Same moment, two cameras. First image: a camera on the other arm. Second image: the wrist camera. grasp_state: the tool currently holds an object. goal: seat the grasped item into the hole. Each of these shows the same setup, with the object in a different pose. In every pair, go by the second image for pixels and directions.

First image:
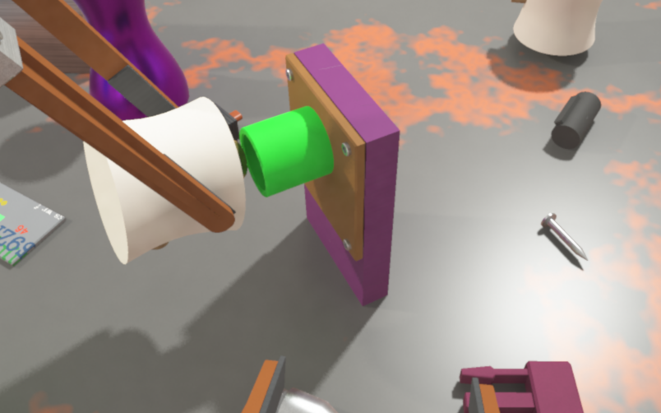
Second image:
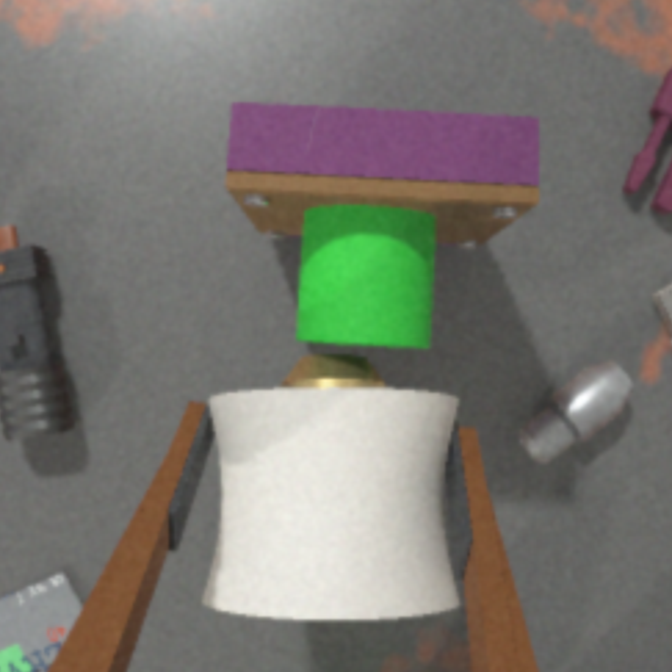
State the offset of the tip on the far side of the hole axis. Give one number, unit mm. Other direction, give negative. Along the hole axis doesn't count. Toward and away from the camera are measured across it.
1.2
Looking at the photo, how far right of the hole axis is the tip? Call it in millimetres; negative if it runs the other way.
-5.9
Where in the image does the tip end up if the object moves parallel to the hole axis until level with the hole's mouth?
(334, 343)

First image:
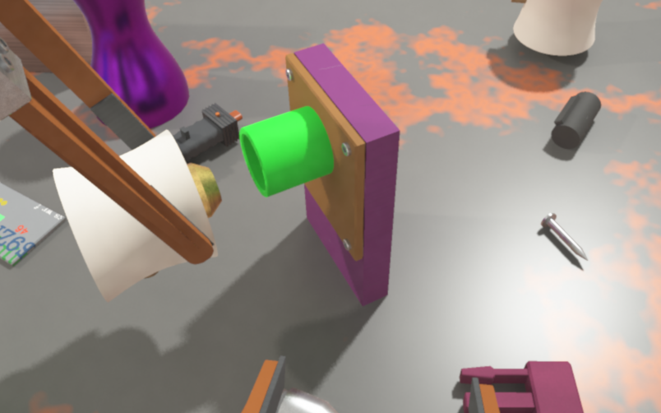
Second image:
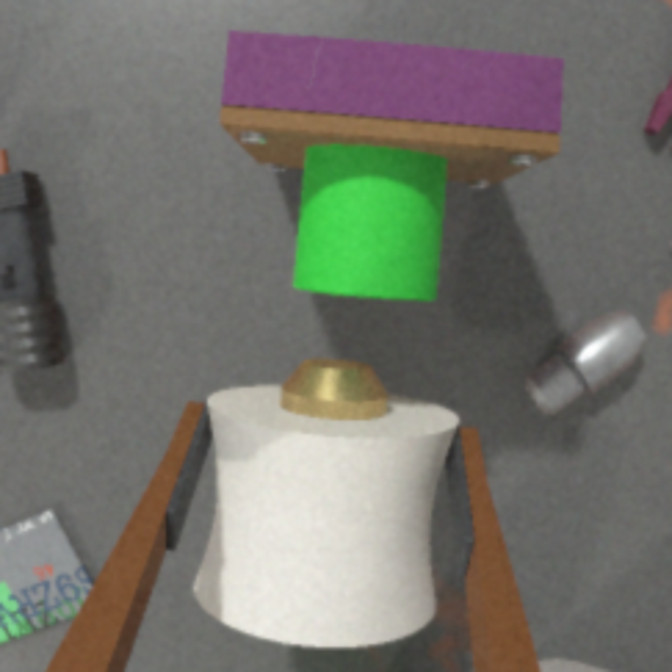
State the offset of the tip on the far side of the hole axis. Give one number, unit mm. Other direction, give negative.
8.1
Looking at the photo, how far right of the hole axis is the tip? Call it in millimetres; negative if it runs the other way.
-4.1
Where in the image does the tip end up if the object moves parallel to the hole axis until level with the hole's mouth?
(344, 290)

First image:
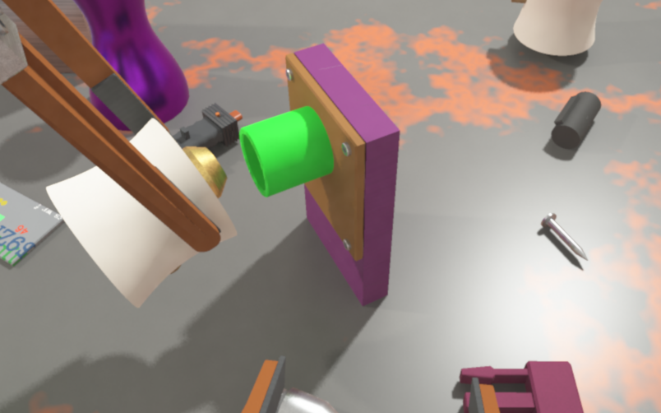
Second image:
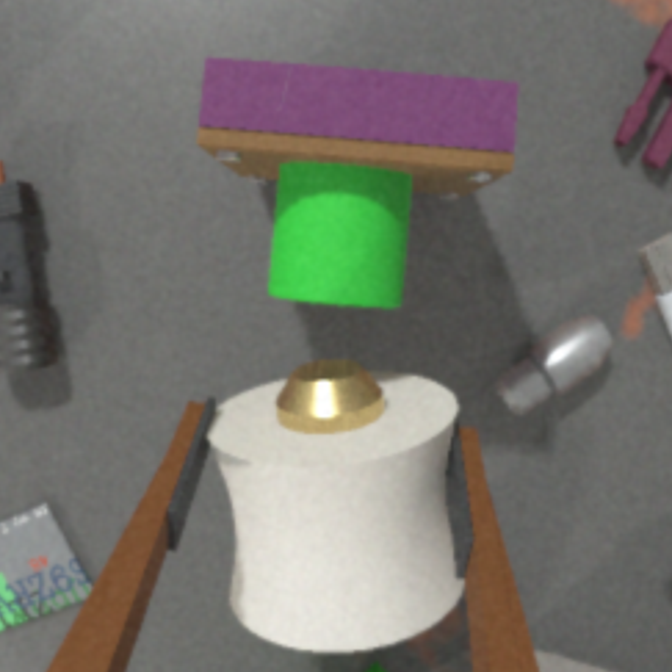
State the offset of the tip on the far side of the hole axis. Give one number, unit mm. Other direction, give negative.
-6.4
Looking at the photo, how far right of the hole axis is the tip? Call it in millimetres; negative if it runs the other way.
-0.2
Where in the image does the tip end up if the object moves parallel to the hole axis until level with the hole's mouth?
(333, 302)

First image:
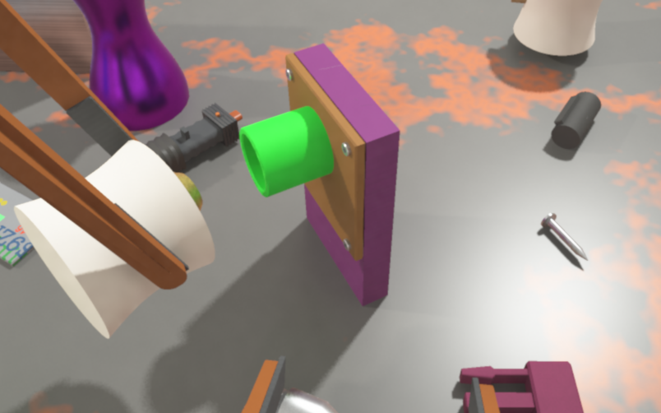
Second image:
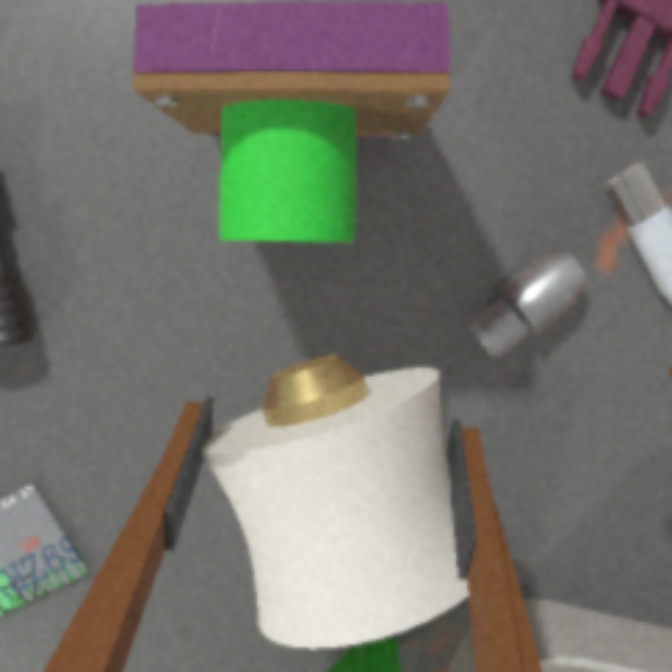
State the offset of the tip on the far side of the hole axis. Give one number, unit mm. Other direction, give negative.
-2.5
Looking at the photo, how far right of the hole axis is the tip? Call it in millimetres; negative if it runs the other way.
4.1
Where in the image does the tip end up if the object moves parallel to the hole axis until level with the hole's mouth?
(306, 241)
